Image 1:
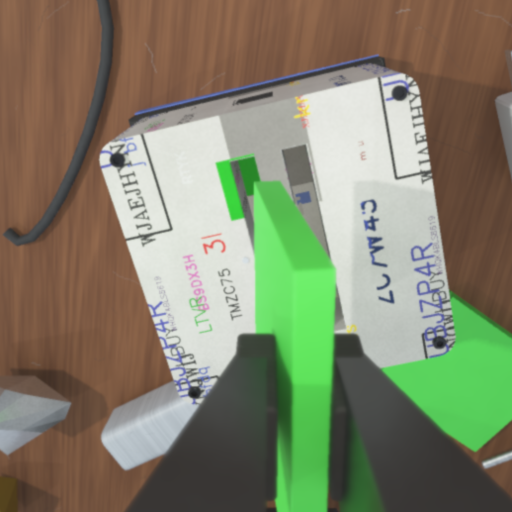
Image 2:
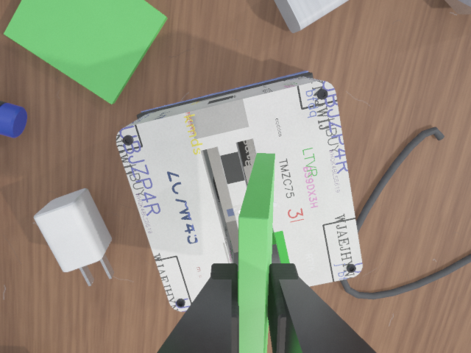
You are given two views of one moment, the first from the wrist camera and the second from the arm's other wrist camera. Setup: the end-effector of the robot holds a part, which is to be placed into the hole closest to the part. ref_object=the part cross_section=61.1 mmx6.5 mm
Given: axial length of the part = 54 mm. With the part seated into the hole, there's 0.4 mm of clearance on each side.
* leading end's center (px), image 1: x=267, y=293
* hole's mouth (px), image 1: x=266, y=255
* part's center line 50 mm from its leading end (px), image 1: x=306, y=423
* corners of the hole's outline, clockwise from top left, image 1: x=229, y=162, x=254, y=156, x=300, y=338, x=278, y=343
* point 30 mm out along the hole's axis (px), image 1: x=266, y=303
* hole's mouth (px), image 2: x=259, y=207
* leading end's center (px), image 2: x=263, y=230
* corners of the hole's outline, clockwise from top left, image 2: x=235, y=142, x=252, y=138, x=281, y=266, x=266, y=269
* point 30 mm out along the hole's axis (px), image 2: x=265, y=238
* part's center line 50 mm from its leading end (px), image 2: x=252, y=322
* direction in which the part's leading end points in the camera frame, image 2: [0.14, -0.30, 0.94]
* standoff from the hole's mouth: 24 mm
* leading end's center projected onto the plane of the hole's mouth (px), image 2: x=259, y=206
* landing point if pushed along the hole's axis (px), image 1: x=267, y=256
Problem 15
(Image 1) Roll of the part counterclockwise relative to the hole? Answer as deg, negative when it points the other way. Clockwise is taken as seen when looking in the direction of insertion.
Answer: -13.3
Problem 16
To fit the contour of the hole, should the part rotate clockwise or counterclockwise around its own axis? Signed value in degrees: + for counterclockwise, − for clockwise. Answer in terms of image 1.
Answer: 13.3
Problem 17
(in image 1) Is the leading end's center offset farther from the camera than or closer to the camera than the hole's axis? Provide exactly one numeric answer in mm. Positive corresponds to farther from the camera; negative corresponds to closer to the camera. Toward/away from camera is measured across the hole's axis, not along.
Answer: 0
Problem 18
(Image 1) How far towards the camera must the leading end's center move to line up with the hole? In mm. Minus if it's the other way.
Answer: 0
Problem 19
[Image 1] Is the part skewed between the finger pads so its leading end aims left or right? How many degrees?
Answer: left, 7.9°
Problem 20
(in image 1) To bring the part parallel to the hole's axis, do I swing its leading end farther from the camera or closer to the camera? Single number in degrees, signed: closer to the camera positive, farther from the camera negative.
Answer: 1.3
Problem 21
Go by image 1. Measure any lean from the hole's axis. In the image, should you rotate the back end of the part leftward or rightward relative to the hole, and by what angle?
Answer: Leftward, 7.7°
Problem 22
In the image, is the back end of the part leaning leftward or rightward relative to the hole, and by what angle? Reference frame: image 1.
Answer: Rightward, 7.7°
